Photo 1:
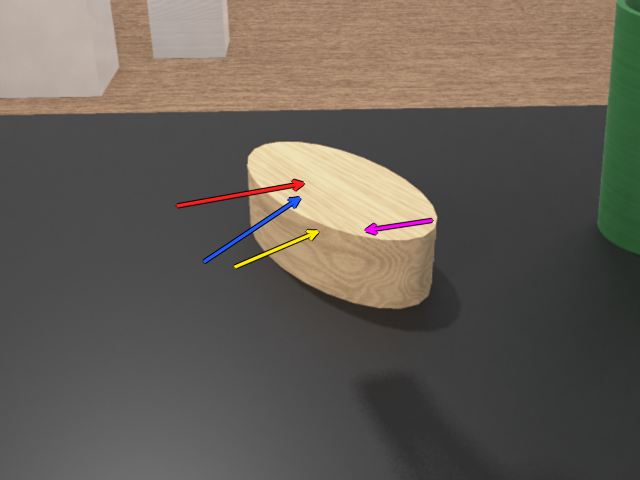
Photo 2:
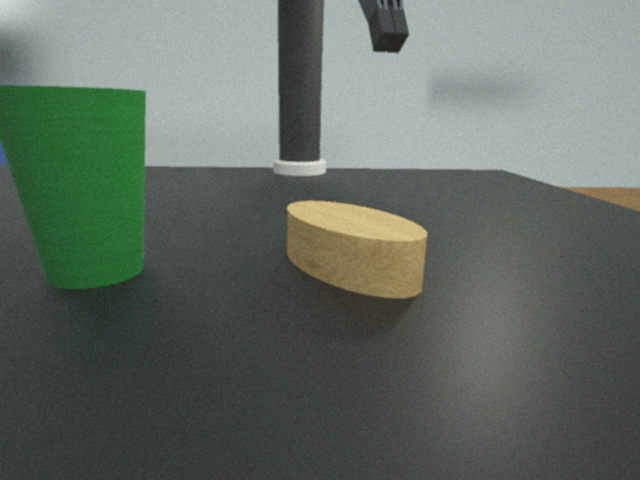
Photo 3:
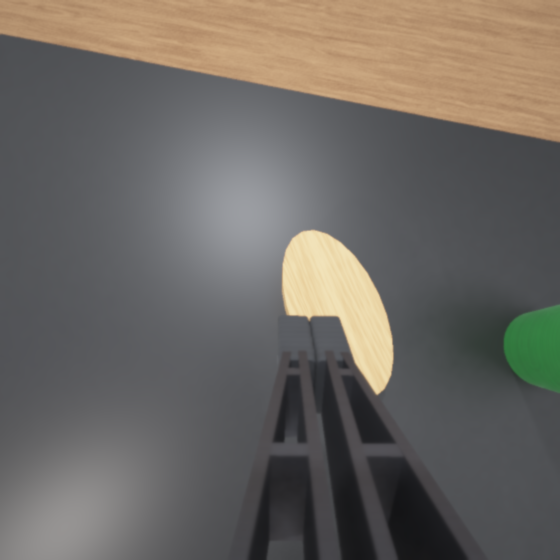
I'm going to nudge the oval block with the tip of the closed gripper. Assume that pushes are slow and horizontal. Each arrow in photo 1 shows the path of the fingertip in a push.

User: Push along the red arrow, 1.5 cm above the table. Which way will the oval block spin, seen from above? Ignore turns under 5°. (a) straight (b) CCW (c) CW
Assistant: c

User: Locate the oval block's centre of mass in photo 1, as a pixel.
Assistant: (334, 216)
